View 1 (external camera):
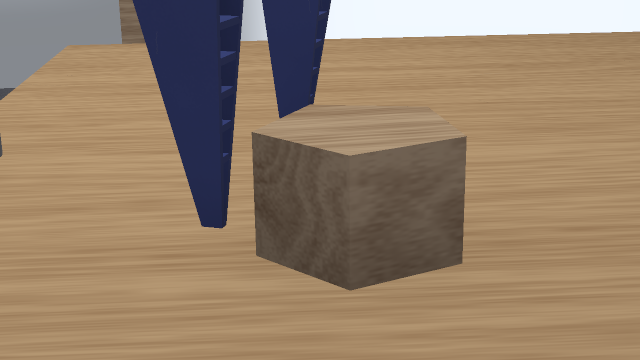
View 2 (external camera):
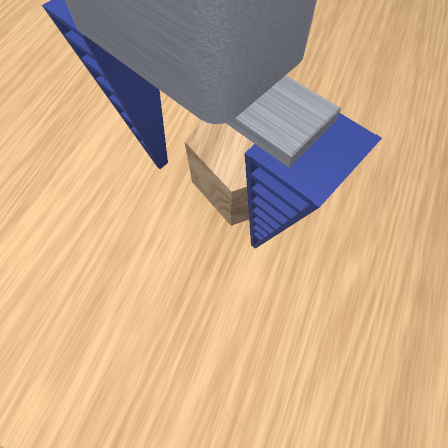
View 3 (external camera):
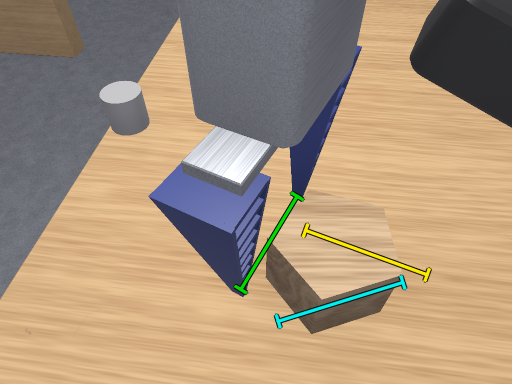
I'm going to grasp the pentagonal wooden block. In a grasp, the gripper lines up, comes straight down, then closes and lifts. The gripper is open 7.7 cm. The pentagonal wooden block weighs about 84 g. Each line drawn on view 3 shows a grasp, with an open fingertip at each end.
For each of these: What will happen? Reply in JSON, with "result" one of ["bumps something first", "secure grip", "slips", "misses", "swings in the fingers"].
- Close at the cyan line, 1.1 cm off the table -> {"result": "secure grip"}
